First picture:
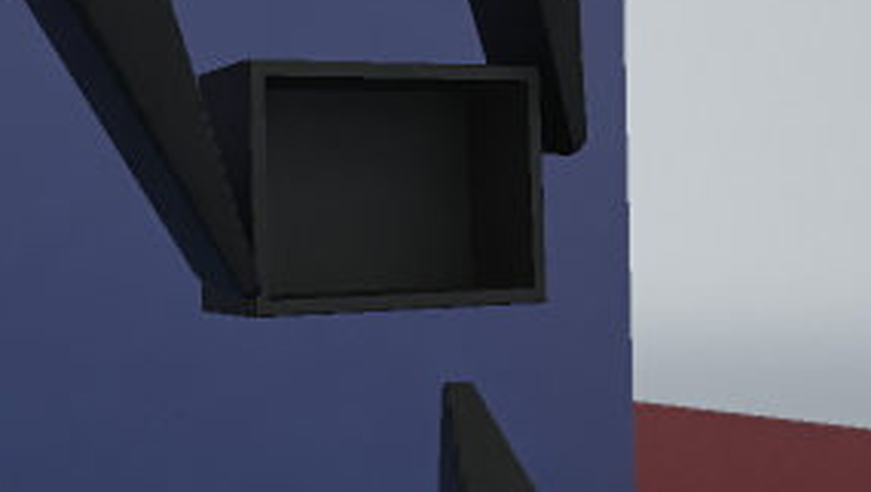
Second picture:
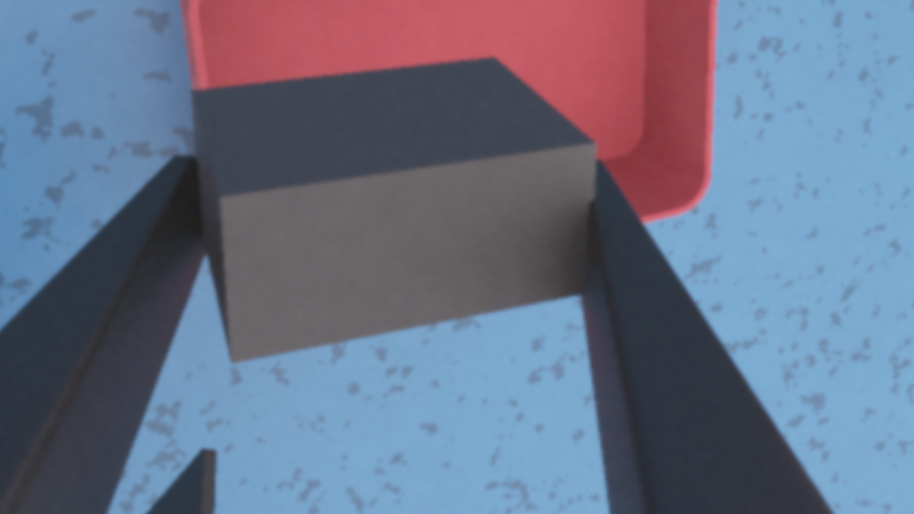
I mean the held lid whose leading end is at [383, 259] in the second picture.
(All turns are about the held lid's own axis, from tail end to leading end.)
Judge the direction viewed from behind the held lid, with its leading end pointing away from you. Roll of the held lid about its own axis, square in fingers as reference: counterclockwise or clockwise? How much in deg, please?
Counterclockwise, 20 degrees
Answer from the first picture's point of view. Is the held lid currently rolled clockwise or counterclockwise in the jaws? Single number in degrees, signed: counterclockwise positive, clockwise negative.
-20
